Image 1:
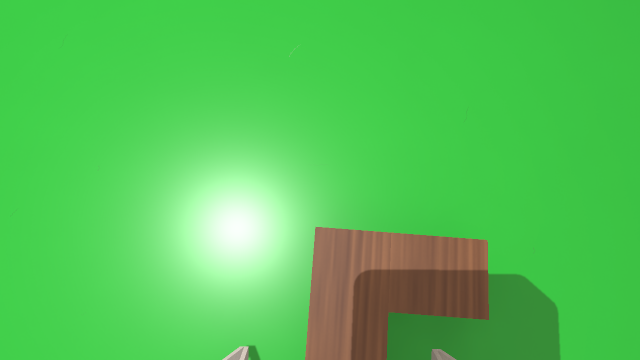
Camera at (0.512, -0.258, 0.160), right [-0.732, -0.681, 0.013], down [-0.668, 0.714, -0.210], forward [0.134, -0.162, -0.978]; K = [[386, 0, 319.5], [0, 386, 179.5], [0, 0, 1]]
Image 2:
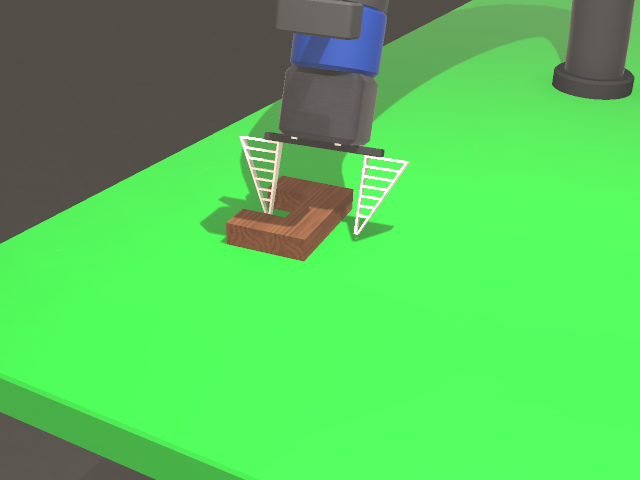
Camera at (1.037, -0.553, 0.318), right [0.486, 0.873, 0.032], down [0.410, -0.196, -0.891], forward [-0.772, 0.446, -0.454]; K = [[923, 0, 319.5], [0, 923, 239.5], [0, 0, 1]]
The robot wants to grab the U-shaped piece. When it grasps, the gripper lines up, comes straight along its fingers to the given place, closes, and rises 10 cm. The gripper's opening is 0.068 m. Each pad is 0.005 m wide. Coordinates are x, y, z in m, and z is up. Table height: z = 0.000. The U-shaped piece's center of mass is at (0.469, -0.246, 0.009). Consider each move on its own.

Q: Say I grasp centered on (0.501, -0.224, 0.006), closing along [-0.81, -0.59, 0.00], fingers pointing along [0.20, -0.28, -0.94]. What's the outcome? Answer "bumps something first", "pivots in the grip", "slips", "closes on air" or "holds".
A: bumps something first

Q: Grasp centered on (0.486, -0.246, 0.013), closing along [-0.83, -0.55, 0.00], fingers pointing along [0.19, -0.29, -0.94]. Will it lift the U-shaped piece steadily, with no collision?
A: Yes.

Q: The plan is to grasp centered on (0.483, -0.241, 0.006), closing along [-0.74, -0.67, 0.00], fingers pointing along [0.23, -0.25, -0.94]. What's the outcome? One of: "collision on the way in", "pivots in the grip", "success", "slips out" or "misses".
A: success

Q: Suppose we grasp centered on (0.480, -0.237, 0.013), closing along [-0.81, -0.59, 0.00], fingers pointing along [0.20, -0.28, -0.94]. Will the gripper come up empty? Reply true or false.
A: false
